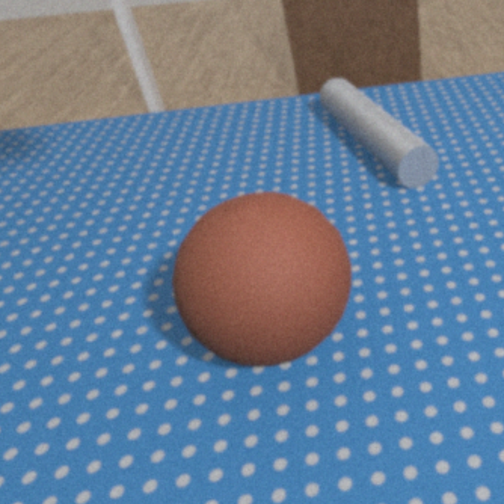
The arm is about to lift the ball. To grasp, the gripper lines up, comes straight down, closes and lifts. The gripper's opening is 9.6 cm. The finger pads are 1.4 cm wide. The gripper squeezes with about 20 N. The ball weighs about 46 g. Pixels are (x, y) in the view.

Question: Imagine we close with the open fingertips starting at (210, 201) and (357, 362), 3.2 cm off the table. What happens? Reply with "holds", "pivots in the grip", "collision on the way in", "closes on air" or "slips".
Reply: holds
